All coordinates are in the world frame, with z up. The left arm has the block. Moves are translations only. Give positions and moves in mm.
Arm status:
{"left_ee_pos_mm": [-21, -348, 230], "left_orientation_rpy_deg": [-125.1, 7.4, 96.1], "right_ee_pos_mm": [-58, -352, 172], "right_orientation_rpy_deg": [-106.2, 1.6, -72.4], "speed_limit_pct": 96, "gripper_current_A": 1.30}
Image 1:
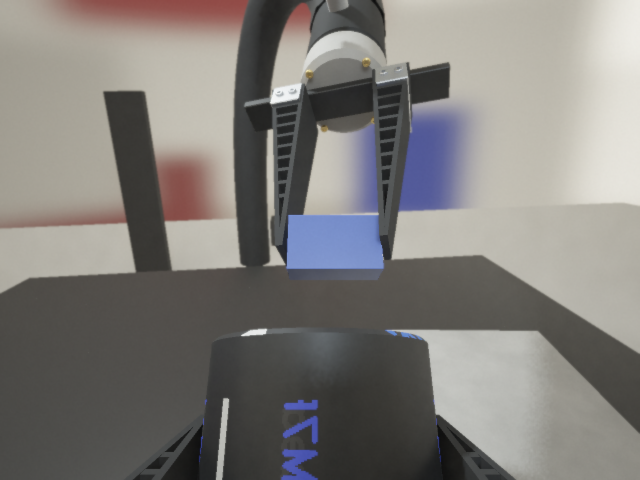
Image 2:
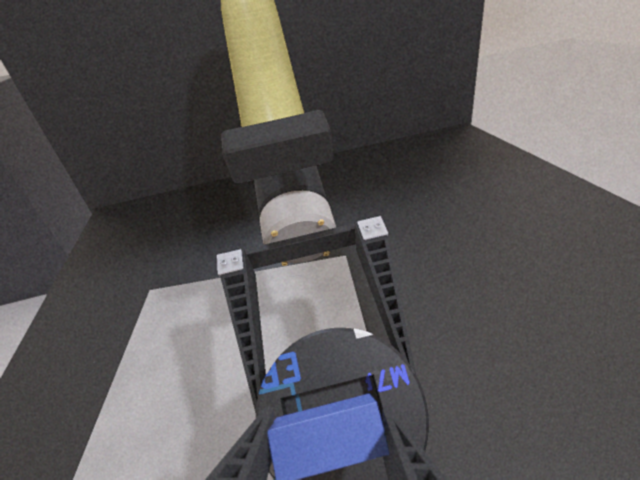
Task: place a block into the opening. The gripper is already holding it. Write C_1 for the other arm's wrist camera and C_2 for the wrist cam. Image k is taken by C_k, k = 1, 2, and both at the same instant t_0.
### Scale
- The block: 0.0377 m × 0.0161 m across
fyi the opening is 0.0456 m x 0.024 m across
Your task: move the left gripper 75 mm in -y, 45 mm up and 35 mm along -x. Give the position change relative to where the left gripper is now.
[-35, -75, 45]
